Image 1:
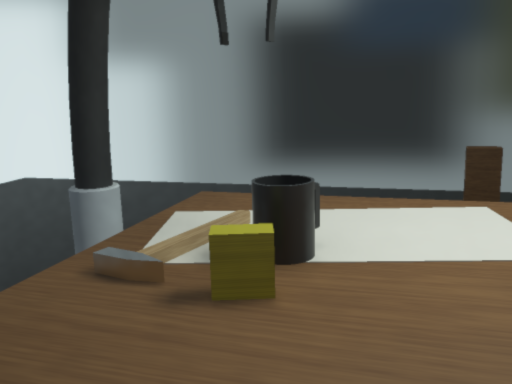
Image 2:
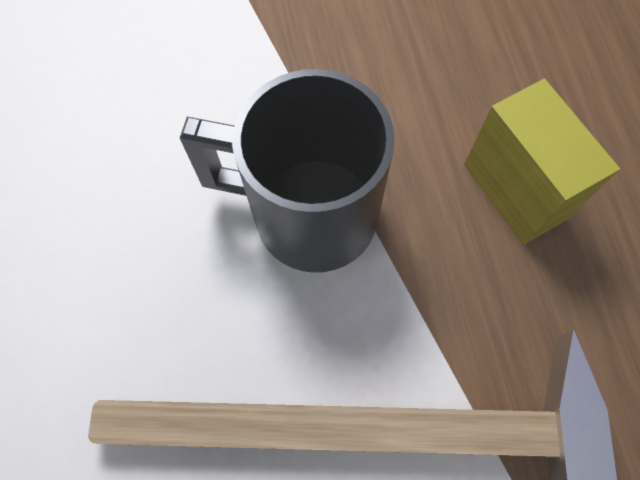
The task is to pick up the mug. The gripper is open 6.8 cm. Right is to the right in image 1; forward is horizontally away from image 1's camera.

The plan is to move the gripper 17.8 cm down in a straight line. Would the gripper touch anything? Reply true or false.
false
